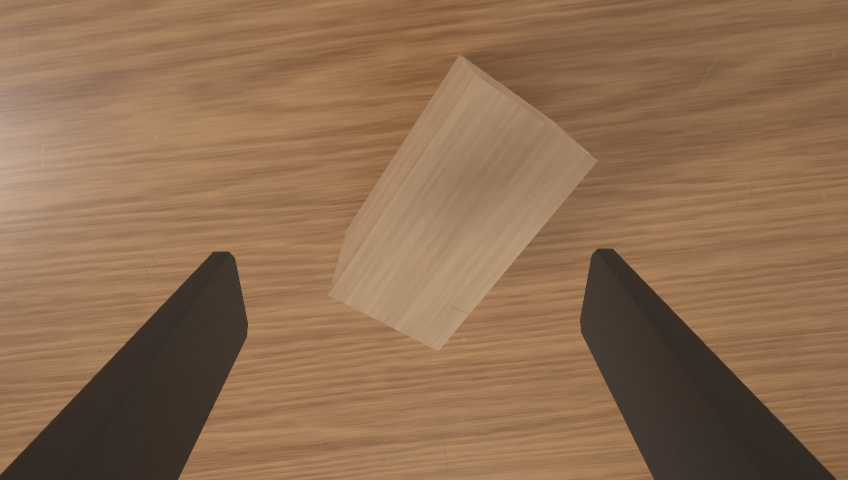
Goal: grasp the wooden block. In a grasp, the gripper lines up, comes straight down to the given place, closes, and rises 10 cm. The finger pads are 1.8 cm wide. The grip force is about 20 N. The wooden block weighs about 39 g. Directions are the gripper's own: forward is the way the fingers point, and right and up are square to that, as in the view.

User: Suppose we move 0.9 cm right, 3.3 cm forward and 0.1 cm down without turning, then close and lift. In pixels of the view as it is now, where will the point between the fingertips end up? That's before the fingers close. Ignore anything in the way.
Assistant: (450, 218)

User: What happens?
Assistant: It's held firmly, and lifts cleanly.
